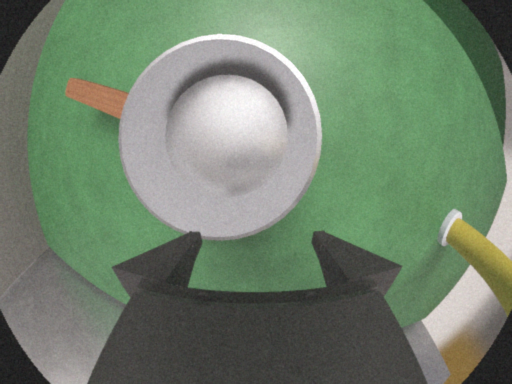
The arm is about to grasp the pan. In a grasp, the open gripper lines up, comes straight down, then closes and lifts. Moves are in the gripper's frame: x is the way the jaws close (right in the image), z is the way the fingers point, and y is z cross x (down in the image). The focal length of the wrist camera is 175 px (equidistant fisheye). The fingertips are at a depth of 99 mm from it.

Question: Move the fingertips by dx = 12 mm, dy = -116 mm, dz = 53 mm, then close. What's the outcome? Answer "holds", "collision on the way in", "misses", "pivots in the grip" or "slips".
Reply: pivots in the grip

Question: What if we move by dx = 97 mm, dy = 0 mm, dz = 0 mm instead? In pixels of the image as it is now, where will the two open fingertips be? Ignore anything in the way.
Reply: [355, 233] and [416, 224]

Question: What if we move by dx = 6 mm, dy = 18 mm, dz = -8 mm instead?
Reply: [213, 268] and [319, 266]

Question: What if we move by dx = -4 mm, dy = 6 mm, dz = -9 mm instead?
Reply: [193, 254] and [308, 254]

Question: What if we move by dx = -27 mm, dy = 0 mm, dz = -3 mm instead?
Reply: [160, 237] and [266, 241]

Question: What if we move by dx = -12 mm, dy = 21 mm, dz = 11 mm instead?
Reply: [195, 251] and [287, 253]

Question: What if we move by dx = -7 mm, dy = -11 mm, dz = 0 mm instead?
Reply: [188, 221] and [303, 221]

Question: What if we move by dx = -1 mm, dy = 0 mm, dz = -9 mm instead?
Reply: [195, 247] and [314, 246]

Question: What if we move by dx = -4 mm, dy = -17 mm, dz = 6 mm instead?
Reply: [193, 208] and [305, 208]
